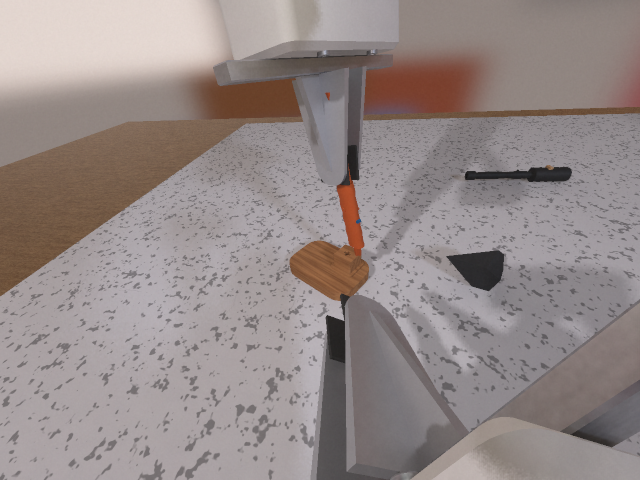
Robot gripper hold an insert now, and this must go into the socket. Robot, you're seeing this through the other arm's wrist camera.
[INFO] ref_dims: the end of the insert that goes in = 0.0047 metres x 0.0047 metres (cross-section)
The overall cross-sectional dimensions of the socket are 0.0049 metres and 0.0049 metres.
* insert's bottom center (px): (358, 254)
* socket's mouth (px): (347, 253)
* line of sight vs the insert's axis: 49°
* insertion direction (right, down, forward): [0.06, 0.79, 0.61]
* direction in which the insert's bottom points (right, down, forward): [0.23, 0.77, 0.59]
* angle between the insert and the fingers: 9°
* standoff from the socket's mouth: 2 mm
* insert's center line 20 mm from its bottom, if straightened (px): (359, 230)
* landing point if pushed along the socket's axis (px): (358, 256)
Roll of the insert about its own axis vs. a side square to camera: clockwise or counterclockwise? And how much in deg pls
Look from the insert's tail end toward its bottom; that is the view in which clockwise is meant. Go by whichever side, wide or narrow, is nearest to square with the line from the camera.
Unclear from this view: somewhere between 25° counterclockwise and 79° counterclockwise. I'd look again from closer, or from another side.
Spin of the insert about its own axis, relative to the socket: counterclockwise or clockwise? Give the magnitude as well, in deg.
Can't tell exactly from this view: probably between 38° clockwise and 15° counterclockwise. I'd look again from closer, or from another side.
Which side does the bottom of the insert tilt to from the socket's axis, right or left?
right
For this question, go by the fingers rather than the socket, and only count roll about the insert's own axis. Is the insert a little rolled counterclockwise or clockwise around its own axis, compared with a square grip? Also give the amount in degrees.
Can't tell exactly from this view: somewhere between 41° clockwise and 12° counterclockwise. I'd look again from closer, or from another side.
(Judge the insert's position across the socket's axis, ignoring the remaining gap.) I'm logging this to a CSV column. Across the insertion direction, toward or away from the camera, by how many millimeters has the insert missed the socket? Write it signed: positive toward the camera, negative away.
3
